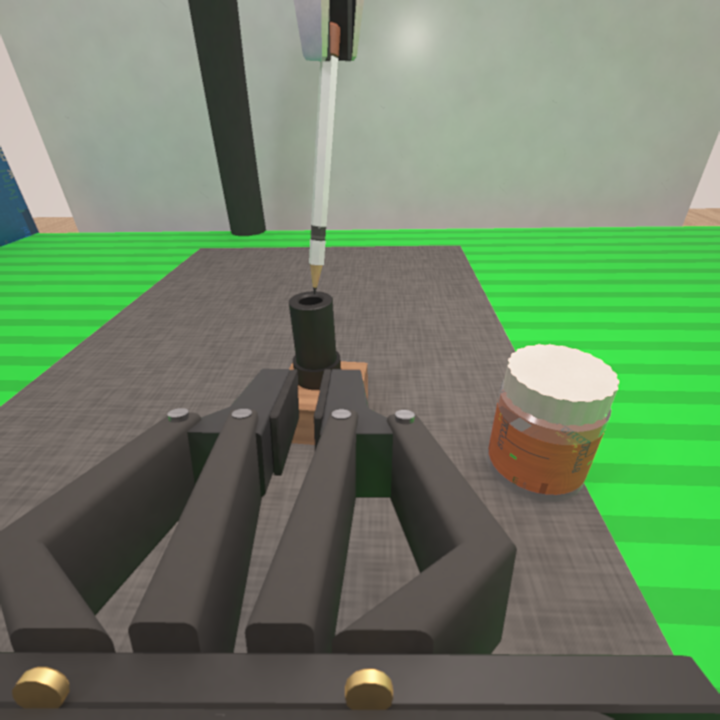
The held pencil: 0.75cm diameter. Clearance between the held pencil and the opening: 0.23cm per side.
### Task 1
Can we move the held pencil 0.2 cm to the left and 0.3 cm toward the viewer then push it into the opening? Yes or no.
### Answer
No. Tilt the held pencil's top 9° to the left and 9° toward the viewer, pivoting on its leading end. Then make that move, and guide it straight in.
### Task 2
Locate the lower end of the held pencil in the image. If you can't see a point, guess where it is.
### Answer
(314, 294)
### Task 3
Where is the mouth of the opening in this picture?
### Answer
(310, 299)
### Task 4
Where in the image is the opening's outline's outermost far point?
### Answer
(310, 294)
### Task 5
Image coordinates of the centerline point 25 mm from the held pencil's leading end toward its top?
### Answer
(317, 243)
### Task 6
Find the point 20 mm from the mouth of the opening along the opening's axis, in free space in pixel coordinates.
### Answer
(306, 260)
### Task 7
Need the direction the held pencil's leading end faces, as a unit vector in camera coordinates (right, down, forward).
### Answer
[-0.10, 0.92, 0.38]
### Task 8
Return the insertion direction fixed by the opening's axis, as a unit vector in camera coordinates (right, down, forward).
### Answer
[0.03, 0.84, 0.54]
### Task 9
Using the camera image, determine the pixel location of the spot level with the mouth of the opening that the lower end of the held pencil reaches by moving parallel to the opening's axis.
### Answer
(314, 297)
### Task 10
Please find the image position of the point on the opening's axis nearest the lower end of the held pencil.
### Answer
(310, 296)
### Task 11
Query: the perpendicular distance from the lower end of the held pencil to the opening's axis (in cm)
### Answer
0.3
